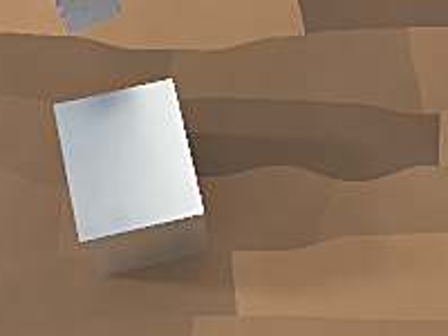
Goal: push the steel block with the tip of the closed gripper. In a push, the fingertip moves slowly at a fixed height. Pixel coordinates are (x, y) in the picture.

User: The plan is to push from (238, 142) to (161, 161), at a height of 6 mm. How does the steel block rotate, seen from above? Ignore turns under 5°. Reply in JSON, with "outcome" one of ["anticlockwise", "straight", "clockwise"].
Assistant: {"outcome": "anticlockwise"}
